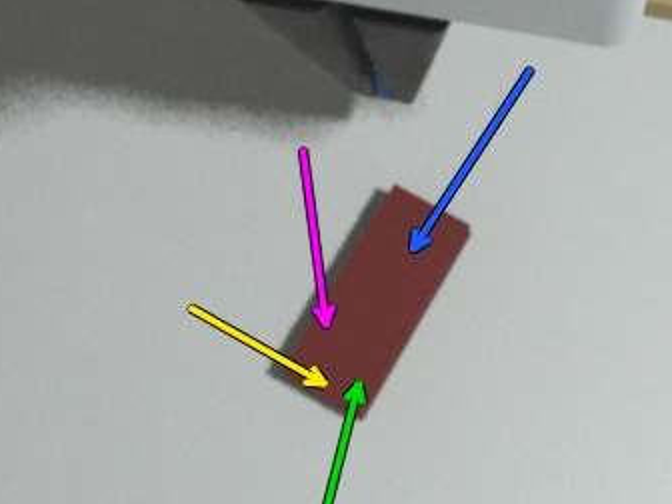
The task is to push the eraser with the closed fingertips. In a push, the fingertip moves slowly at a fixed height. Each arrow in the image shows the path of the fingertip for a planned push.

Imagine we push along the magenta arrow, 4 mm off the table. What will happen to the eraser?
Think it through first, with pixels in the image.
The push goes from (303, 150) to (326, 324).
In the image, it goes mostly down.
The center of mass is at (378, 301).
The push's line passes left of the center of mass.
Pushing down, left of the center of mass, turns it counterclockwise.
Answer: It slides, and turns counterclockwise by about 20° (seen from above).
